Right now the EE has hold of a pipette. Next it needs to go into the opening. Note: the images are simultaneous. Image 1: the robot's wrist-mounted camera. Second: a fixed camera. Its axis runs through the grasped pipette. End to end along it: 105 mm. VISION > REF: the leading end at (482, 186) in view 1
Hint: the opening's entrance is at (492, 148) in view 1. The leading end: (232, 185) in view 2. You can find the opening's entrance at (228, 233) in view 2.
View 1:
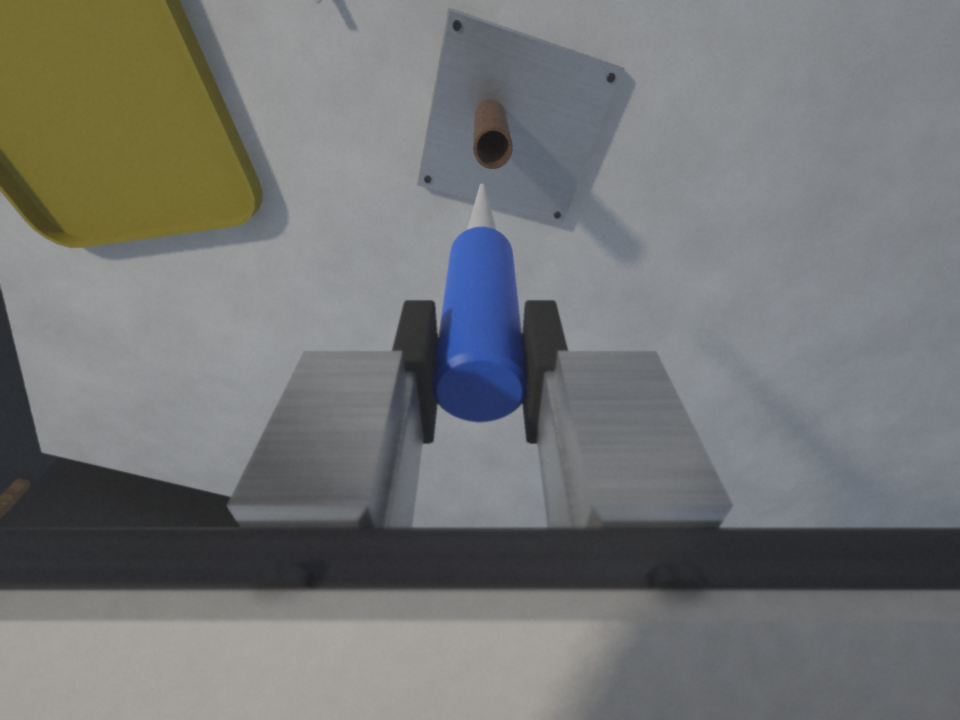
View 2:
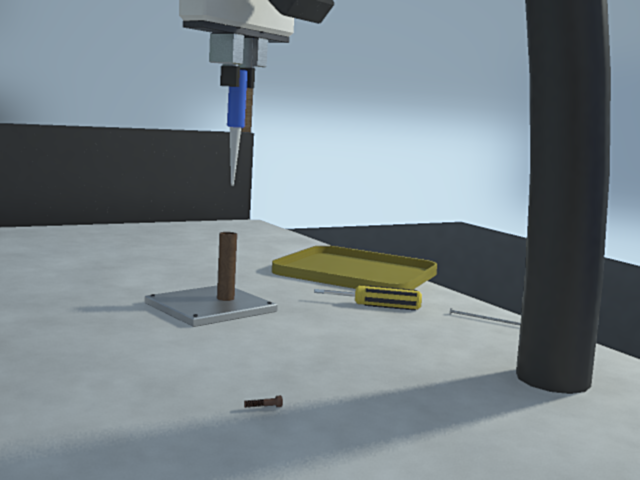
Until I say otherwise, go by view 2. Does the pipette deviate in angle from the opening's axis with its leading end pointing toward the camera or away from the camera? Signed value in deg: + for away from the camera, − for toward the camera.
0
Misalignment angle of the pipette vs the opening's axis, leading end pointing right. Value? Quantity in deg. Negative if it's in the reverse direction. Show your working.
Leading end at (232, 185)
50 mm back along its center line: (235, 131)
If it were straight, that would be at (234, 130)
The difference has a component of 0.5 px right
At about 1.1 px/mm, that's 0.5 / 1.1 = 0.5 mm
Its rear end leans asin(0.5 / 50) = 1° that way, so its leading end points left
=> -1
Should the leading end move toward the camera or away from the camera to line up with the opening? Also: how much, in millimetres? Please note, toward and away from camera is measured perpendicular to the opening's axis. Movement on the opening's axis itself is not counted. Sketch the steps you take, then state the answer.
View 2: leading end at (232, 185), opening at (228, 233)
View 1: leading end at (482, 186), opening at (492, 148)
Let g be the gap along the axis, d the offset away from view 2's camera, and s the offset to the right in view 2
s ≈ 1.8 mm
In view 2 it looks 44.5 mm out along the axis: 0.98 g + 0.18 d = 44.5
In view 1 it looks -4.8 mm across the axis (right is positive): -0.84 d - 0.55 s = -4.8
Solving: g = 44.6 mm, d = 4.5 mm
=> 4.5 mm toward
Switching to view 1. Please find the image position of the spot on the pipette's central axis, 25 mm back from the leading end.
(482, 213)
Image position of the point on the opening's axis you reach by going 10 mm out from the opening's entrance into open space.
(493, 155)
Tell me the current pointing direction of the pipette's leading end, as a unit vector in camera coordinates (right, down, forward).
[0.01, -0.63, 0.77]
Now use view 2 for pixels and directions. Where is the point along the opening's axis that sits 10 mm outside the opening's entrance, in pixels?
(228, 222)
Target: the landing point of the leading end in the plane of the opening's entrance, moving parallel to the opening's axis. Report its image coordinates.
(230, 232)
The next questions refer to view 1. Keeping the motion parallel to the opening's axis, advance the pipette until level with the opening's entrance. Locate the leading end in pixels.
(482, 152)
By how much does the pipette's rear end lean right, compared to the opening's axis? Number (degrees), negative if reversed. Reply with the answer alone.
-1
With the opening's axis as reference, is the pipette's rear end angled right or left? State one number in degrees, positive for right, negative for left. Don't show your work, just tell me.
-1
